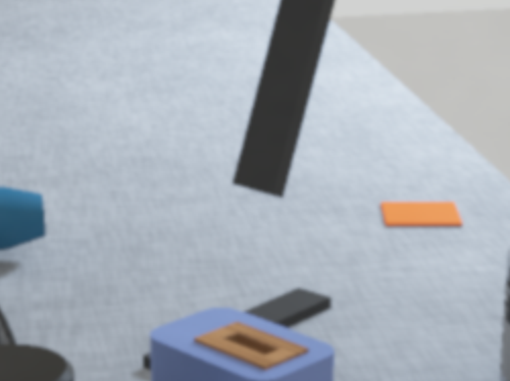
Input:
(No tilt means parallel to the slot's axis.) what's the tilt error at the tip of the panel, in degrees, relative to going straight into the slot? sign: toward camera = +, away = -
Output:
+16°

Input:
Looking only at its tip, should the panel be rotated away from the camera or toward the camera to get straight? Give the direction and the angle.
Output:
Away from the camera, 16°

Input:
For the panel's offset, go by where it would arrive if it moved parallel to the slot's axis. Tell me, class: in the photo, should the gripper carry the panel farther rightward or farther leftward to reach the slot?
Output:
It should carry it farther leftward.

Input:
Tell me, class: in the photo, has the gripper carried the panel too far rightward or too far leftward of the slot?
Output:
It has carried it too far rightward.

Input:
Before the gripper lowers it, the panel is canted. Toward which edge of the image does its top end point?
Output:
Right

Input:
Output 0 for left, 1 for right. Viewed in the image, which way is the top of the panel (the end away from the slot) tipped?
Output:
1

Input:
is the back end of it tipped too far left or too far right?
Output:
right
